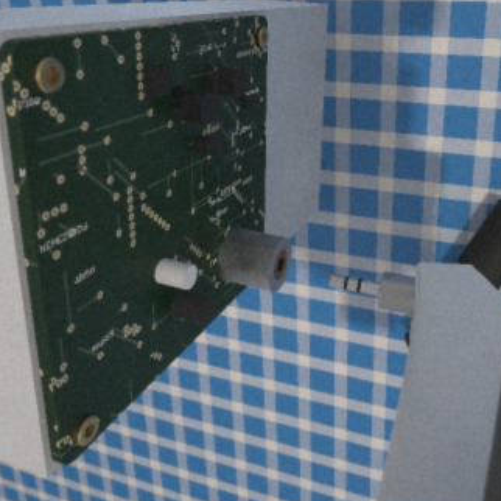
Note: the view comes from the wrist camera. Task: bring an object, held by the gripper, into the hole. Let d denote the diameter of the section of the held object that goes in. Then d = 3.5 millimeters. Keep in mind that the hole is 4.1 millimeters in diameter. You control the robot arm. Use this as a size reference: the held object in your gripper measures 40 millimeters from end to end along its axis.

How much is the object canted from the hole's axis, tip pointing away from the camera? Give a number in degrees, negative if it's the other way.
-2
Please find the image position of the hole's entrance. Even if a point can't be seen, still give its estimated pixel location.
[280, 264]
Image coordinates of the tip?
[329, 279]
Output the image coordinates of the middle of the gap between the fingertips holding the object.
[440, 298]
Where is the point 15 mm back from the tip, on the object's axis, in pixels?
[386, 290]
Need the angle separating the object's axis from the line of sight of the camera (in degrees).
76
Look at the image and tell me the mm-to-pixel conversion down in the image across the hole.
3.7
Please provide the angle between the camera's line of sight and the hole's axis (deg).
69
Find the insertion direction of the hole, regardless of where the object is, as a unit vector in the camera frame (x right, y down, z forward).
[-0.95, -0.15, 0.29]
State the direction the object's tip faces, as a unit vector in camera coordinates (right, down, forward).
[-0.96, -0.13, 0.24]
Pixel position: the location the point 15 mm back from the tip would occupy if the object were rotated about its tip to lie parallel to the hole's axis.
[385, 292]
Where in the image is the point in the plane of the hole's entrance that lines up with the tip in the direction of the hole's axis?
[277, 268]
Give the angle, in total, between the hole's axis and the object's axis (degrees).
3
